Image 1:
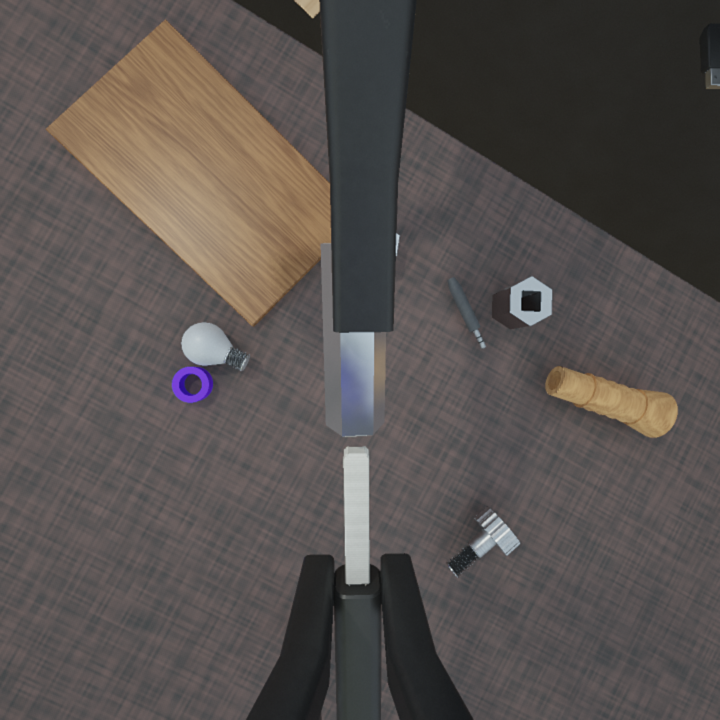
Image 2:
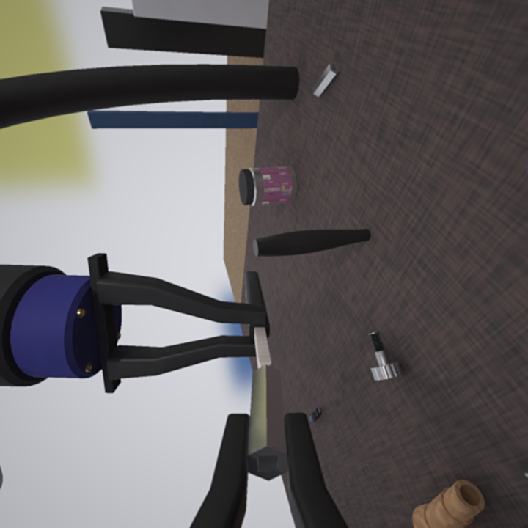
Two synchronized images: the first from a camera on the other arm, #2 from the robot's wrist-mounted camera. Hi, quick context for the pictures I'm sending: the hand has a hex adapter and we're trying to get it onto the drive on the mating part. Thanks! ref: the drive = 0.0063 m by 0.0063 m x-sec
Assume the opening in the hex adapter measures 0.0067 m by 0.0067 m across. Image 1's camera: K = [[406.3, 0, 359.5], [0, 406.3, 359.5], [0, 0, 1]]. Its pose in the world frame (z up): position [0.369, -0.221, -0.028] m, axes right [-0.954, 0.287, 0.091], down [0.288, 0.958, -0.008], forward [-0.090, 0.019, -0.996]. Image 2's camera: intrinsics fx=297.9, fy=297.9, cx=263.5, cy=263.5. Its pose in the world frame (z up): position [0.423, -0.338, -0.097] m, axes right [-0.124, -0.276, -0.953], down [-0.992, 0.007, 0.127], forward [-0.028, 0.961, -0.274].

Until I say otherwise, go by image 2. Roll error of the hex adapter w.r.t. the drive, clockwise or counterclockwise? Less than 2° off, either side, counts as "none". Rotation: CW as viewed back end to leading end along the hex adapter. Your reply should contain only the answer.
Counterclockwise

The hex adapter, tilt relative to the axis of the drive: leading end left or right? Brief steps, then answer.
Leading end at (266, 377)
30 mm back along its center line: (267, 429)
If it were straight, that would be at (274, 428)
The difference has a component of 7.2 px left
At about 2.68 px/mm, that's 7.2 / 2.68 = 2.7 mm
Its back end leans asin(2.7 / 30) = 5° that way, so its leading end points right
So: Right

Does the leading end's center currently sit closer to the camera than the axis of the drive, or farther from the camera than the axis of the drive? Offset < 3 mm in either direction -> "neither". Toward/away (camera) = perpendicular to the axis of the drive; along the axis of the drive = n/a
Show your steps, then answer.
Image 2: leading end at (266, 377), drive at (265, 369)
Image 1: leading end at (355, 424), drive at (356, 450)
Let g be the gap along the axis, d the offset away from image 2's camera, and s the offset to the right in image 2
s ≈ 0.0 mm
In image 2 it looks 3.9 mm out along the axis: 0.58 g + 0.81 d = 3.9
In image 1 it looks 6.3 mm out along the axis: 0.91 g + 0.07 d + 0.41 s = 6.3
Solving: g = 6.9 mm, d = -0.2 mm
So: neither
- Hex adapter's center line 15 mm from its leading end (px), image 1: (355, 368)
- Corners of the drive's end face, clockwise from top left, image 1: (346, 446), (366, 445), (366, 454), (345, 454)
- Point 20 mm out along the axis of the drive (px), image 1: (355, 374)
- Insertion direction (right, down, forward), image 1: [0.01, 0.98, 0.21]
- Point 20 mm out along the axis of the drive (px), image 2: (269, 397)
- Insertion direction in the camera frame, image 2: [-0.09, -0.27, 0.96]
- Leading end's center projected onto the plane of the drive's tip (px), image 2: (265, 368)
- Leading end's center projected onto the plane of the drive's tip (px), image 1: (355, 450)
